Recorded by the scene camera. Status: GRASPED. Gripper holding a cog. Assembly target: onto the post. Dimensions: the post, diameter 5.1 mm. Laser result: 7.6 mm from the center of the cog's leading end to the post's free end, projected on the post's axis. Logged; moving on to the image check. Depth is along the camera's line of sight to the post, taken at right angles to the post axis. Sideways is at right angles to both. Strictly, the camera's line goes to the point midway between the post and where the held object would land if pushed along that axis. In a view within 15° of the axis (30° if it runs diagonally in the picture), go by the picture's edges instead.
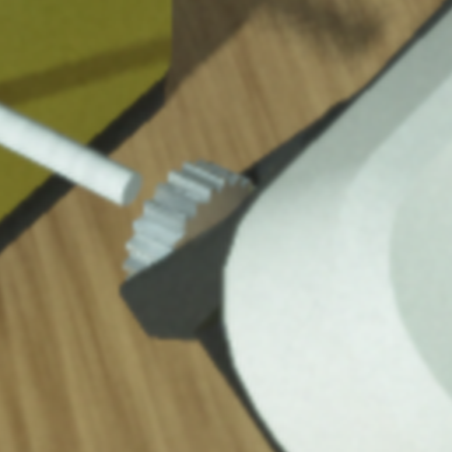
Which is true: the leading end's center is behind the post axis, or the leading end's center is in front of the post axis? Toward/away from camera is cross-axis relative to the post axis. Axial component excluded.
Behind
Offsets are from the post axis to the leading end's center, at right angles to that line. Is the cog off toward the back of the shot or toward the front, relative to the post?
Toward the back
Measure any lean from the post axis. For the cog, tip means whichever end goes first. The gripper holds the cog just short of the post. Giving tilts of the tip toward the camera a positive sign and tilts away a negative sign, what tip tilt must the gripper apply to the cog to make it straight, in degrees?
+6°
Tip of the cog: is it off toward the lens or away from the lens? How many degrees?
Away from the lens, 6°
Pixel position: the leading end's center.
(174, 233)
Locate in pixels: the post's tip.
(131, 189)
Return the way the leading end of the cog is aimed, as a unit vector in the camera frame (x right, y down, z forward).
[-0.82, -0.29, 0.50]
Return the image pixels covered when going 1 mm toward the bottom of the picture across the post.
7.1
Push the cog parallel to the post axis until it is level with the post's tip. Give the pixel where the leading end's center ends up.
(132, 211)
